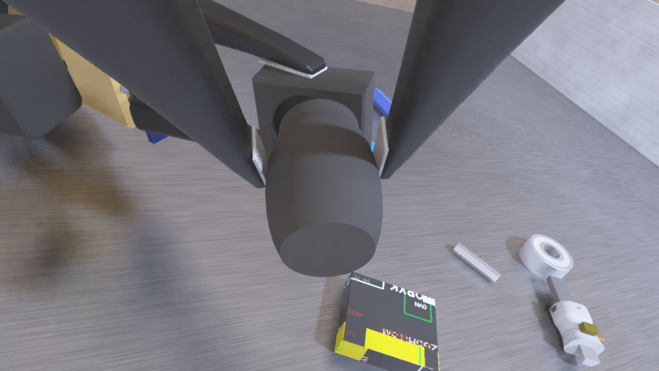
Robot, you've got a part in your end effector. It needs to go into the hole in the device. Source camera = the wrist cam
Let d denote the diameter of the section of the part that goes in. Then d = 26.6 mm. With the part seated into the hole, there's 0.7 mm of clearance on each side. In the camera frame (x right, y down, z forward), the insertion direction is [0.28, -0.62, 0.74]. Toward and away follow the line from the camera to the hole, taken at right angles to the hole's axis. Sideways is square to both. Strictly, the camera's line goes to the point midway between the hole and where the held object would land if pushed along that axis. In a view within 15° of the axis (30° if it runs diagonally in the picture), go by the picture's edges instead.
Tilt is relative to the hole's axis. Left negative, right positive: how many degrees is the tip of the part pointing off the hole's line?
-21°
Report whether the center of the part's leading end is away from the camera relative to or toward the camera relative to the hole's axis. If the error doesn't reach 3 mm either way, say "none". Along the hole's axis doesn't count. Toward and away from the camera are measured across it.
toward
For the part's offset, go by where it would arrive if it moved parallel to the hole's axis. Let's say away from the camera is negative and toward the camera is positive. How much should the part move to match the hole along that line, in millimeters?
-10.5 mm
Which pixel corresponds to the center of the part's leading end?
(318, 122)
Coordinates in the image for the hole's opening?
(306, 132)
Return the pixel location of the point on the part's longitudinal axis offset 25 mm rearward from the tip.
(322, 175)
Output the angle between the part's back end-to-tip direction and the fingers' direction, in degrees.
65
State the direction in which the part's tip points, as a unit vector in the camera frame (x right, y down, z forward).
[-0.06, -0.74, 0.67]
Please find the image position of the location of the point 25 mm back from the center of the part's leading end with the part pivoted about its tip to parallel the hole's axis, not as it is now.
(293, 165)
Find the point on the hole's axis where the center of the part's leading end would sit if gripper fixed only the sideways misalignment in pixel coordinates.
(302, 140)
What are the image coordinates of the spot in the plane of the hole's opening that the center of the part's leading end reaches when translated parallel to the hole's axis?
(322, 114)
